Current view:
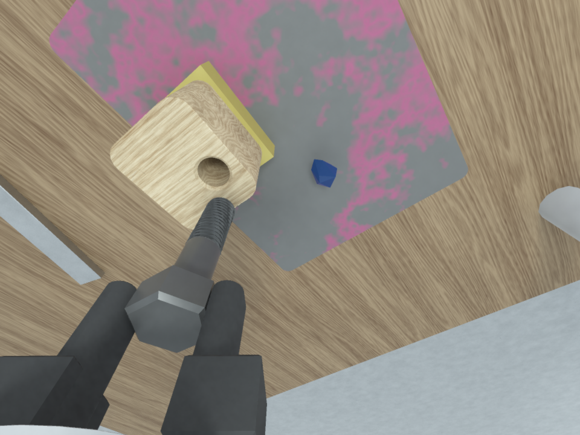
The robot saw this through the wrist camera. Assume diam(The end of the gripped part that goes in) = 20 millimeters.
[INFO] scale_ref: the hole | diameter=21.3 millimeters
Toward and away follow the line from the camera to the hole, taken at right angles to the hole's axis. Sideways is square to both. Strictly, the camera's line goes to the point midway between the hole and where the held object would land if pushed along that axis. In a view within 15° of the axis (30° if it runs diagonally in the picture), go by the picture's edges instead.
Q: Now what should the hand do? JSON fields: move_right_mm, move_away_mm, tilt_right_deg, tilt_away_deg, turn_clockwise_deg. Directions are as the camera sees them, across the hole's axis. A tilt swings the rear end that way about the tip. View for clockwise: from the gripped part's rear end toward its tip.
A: {"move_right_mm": -13.7, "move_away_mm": -20.8, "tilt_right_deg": 3, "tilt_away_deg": 3, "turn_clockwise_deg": 0}
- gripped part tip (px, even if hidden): [221, 209]
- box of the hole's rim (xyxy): [196, 158, 229, 188]
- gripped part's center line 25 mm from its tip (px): [212, 228]
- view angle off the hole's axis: 29°
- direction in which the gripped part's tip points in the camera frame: [0.00, -0.50, 0.87]
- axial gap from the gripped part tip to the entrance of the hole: 4.7 mm
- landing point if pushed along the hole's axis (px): [222, 205]
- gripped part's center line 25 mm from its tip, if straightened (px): [213, 230]
